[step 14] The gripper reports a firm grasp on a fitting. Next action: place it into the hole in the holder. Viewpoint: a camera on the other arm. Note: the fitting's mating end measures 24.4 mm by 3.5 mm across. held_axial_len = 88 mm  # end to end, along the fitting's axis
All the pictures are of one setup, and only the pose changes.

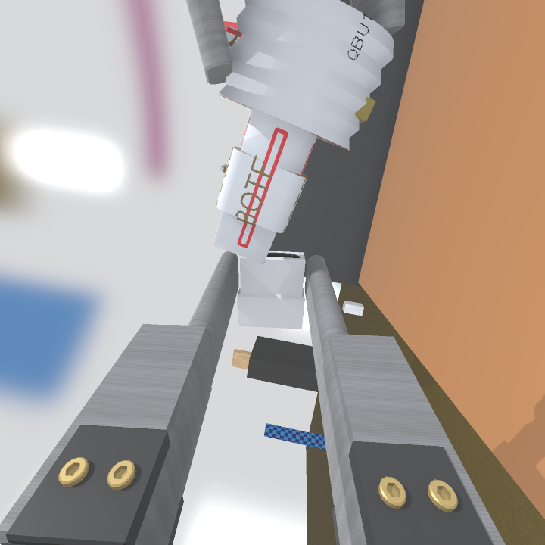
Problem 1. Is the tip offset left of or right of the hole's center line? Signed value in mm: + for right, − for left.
-16.1
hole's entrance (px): [272, 254]
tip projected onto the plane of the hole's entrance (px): [239, 261]

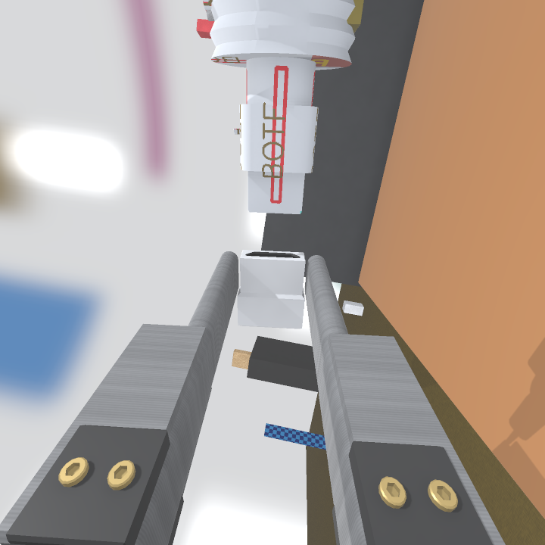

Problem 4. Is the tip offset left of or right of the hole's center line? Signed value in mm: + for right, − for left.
0.0
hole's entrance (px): [272, 254]
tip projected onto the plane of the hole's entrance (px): [272, 254]

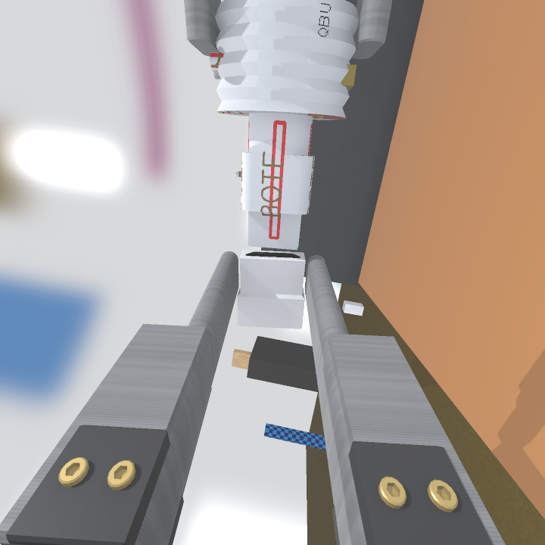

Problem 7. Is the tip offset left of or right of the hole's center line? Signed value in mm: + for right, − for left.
-0.2
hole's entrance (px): [272, 254]
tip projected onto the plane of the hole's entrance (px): [272, 254]

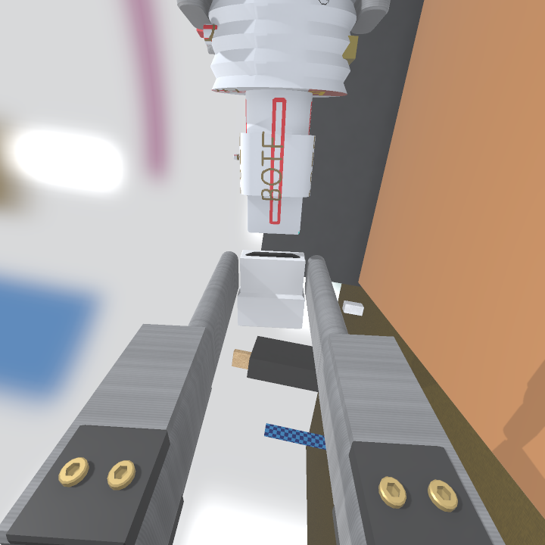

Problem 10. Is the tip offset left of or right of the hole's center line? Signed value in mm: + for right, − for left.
-0.1
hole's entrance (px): [272, 254]
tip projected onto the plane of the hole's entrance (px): [272, 254]

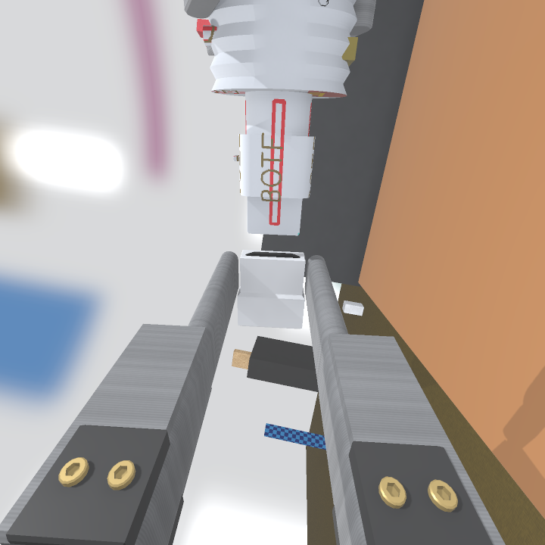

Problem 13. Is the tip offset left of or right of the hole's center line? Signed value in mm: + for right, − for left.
-0.2
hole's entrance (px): [272, 254]
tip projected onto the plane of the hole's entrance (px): [272, 254]

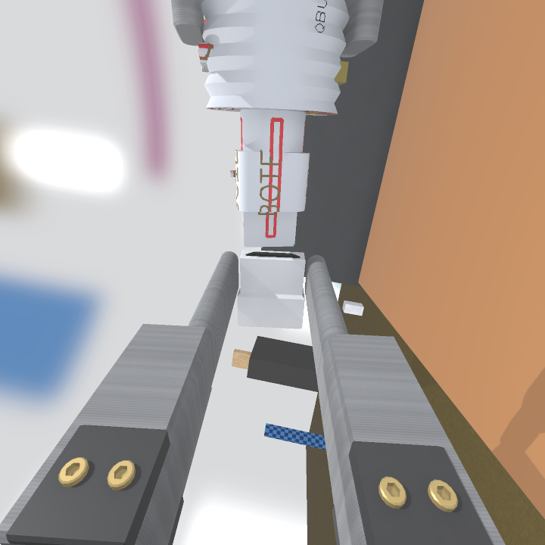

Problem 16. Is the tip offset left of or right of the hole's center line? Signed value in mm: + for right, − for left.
-2.1
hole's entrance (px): [272, 254]
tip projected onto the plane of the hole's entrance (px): [268, 255]

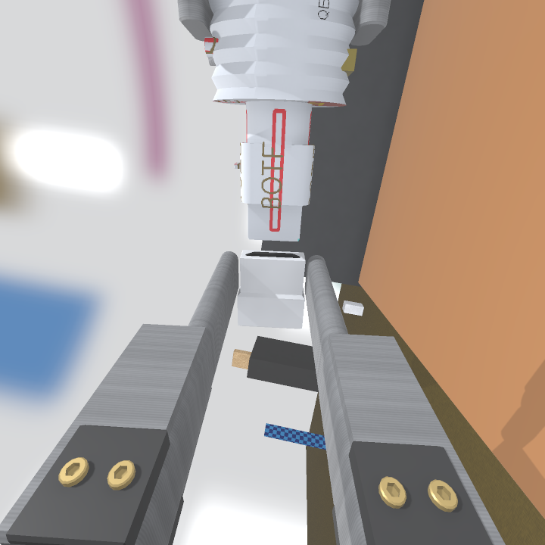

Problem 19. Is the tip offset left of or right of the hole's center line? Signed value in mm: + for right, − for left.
0.0
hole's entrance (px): [272, 254]
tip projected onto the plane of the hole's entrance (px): [272, 254]
